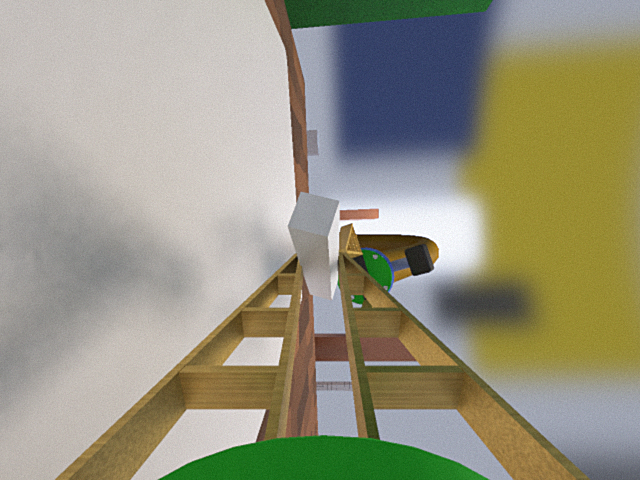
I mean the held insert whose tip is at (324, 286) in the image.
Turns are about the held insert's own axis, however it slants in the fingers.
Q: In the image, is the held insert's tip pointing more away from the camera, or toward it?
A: away
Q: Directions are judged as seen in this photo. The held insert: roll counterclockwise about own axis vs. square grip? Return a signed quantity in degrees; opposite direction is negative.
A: -17
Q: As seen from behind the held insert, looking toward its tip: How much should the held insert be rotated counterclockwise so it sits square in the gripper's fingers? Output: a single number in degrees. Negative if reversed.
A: 17
